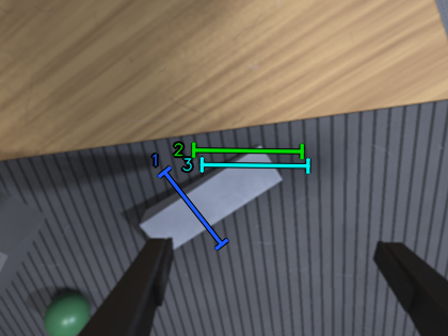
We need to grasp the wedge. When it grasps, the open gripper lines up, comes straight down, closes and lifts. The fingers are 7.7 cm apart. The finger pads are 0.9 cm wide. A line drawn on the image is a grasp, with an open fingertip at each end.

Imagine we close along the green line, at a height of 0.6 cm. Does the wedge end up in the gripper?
No
